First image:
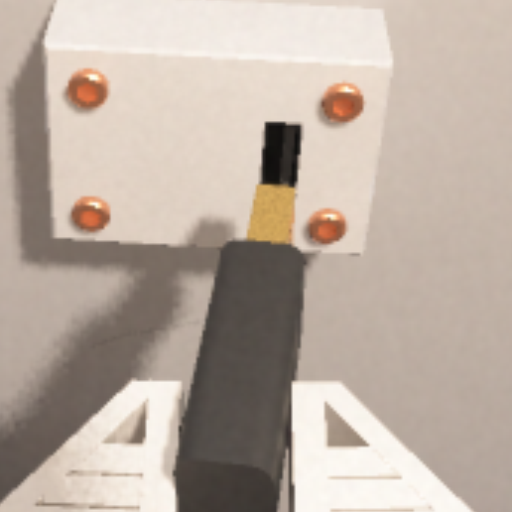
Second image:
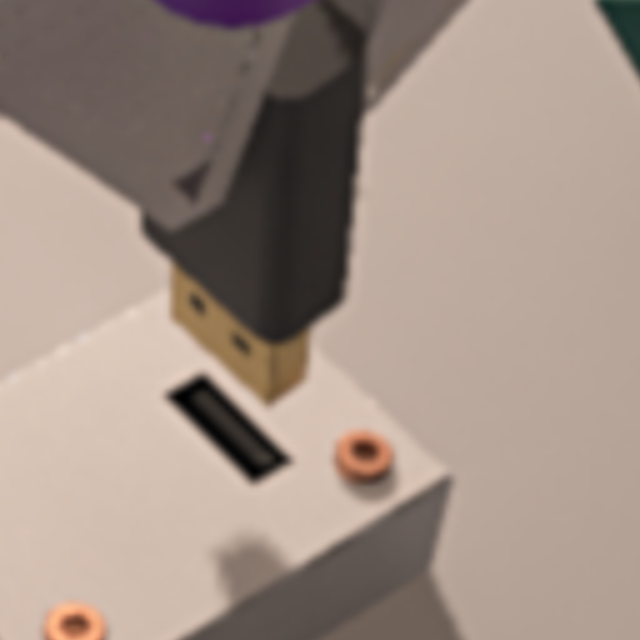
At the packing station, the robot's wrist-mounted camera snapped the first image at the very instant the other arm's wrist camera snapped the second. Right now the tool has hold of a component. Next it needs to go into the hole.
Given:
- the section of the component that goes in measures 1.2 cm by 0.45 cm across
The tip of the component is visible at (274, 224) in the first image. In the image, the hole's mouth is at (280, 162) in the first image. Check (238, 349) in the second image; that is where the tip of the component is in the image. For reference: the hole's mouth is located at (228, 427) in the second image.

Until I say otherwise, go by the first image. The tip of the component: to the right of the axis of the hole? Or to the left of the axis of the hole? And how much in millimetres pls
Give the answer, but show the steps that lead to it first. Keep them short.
Tip at (274, 224), hole at (280, 162)
Gap along the axis ≈ 11.4 mm
Pushed straight in, it lands at (273, 166)
Its miss has a component of 6.8 px to the left
Scale that way ≈ 7.99 px/mm
Offset = 6.8 / 7.99 = 0.9 mm
Answer: Left, 0.9 mm

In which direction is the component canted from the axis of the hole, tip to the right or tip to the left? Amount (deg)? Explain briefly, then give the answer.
Tip at (274, 224)
30 mm back along its center line: (240, 421)
If it were straight, that would be at (278, 418)
The difference has a component of 38.9 px to the left
At about 10.31 px/mm, that's 38.9 / 10.31 = 3.8 mm
Its rear end leans asin(3.8 / 30) = 7° that way, so its tip points to the right
Answer: Right, 7°

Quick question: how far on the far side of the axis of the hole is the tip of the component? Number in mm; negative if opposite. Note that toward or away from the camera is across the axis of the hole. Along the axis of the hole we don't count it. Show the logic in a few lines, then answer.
The first image: tip at (274, 224), hole at (280, 162)
The second image: tip at (238, 349), hole at (228, 427)
Let g be the gap along the axis, d the offset away from the first image's camera, and s the offset to the right in the first image
s ≈ -0.9 mm
In the first image it looks 7.2 mm out along the axis: 0.59 g + 0.8 d = 7.2
In the second image it looks 6.4 mm out along the axis: 0.63 g - 0.48 d + 0.61 s = 6.4
Solving: g = 11.5 mm, d = 0.6 mm
Answer: 0.6

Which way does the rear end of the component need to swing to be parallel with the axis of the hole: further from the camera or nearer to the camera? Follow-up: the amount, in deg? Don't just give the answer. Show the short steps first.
If it were straight, the component would be seen about 40° from end-on
It's seen about 41° from end-on
Its rear end leans 41 - 40 = 1° further from the camera, so its tip points nearer to the camera
Answer: Nearer, 1°
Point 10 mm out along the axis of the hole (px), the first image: (281, 213)
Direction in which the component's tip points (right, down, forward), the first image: [0.13, -0.52, 0.84]
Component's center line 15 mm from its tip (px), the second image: (243, 237)
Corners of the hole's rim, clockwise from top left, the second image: (161, 394), (203, 370), (296, 461), (253, 486)
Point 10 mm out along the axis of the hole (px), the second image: (239, 351)
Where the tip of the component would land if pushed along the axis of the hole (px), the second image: (225, 436)

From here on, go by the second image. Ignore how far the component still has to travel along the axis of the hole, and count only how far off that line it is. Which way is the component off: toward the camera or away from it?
Toward the camera, 1.0 mm.

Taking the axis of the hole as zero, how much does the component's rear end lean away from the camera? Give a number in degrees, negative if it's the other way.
-6
